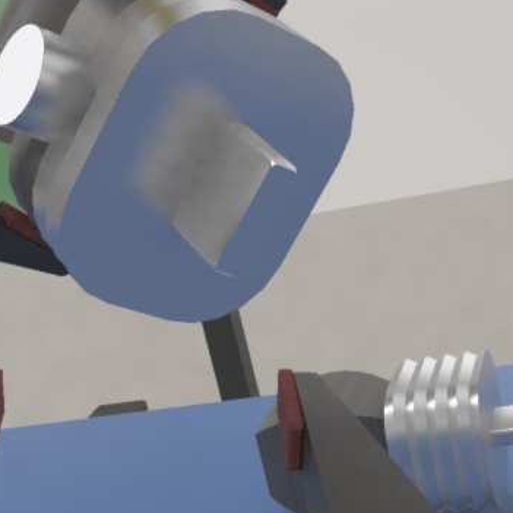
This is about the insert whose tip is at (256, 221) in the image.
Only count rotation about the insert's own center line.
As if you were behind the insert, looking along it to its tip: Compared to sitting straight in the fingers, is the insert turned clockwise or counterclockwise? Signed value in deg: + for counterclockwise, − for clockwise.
-11
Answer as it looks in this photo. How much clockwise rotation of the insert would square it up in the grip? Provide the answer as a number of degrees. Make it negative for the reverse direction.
11
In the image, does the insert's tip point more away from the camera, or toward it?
Toward
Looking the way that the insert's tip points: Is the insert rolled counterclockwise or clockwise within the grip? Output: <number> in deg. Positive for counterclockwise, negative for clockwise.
-11
